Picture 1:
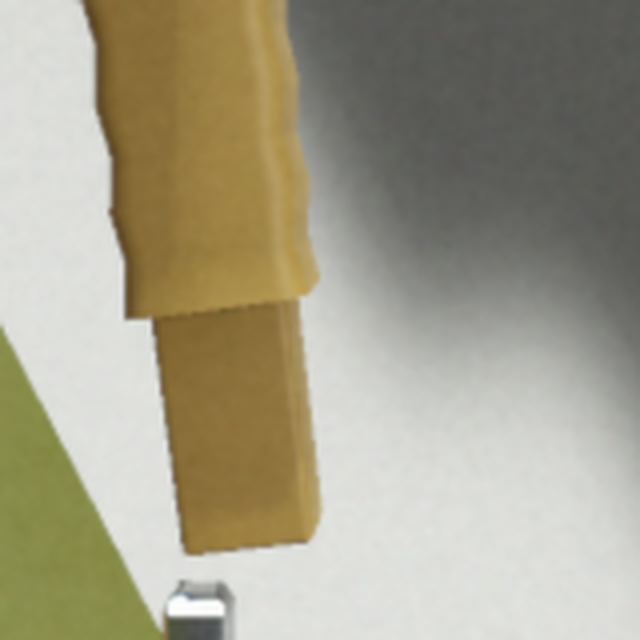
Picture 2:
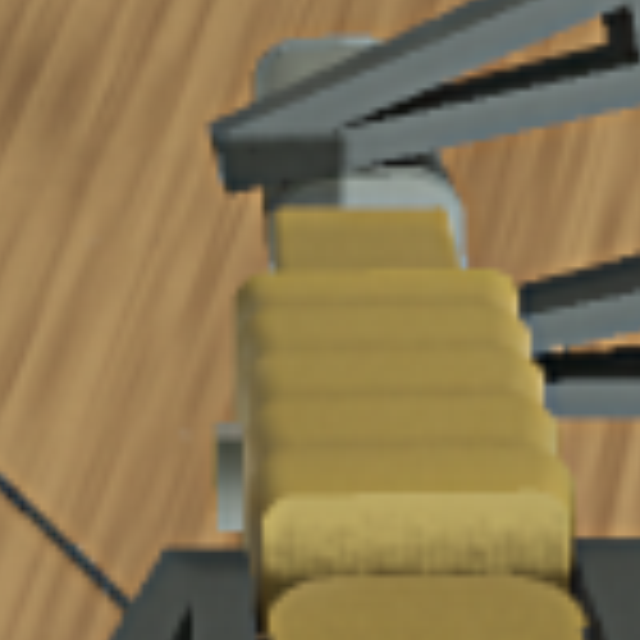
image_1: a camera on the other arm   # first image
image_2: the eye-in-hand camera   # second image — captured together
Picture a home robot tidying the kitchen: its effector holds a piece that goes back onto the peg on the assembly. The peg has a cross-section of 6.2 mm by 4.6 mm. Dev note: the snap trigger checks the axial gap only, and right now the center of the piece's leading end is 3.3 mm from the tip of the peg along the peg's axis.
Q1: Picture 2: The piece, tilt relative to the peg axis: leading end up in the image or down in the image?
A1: up
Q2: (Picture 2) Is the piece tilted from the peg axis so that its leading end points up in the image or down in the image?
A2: up
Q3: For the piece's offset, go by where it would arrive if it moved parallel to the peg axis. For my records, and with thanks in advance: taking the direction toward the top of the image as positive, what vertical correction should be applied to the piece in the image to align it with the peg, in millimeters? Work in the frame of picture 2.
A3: -3.6 mm
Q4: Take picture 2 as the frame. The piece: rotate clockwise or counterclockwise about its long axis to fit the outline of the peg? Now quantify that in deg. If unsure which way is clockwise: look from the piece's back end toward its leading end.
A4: 2° counterclockwise
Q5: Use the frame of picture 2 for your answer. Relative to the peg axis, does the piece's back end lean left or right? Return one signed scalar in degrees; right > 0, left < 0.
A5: 1
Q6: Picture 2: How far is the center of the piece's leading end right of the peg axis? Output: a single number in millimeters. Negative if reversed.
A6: -1.8
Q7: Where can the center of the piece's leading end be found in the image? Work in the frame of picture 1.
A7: (254, 535)
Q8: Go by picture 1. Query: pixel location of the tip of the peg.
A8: (199, 587)
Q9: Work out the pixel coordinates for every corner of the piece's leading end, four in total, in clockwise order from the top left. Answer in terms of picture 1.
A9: (200, 528), (324, 513), (313, 543), (181, 558)
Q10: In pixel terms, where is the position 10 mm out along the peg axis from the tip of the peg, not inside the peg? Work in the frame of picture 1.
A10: (200, 440)
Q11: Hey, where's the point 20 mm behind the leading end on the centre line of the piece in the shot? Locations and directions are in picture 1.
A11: (217, 237)
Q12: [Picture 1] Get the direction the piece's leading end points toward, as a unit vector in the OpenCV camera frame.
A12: [0.15, 0.94, 0.29]
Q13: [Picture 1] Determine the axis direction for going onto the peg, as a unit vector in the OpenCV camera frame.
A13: [0.01, 0.95, 0.31]
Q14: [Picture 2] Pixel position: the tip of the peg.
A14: (385, 323)
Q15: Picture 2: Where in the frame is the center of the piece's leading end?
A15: (358, 277)
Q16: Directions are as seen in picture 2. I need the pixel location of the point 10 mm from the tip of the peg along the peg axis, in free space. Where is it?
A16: (395, 360)
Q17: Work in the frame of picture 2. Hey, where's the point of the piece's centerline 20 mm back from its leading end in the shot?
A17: (380, 399)
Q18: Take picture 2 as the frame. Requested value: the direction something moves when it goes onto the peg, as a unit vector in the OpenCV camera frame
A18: [-0.04, -0.27, 0.96]
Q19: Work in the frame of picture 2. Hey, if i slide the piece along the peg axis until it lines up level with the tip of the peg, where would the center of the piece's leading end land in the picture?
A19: (356, 266)
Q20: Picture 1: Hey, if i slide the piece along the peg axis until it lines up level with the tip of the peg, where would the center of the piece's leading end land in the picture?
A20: (254, 583)
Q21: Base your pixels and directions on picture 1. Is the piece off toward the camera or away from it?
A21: away
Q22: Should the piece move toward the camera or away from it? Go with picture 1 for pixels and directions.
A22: toward
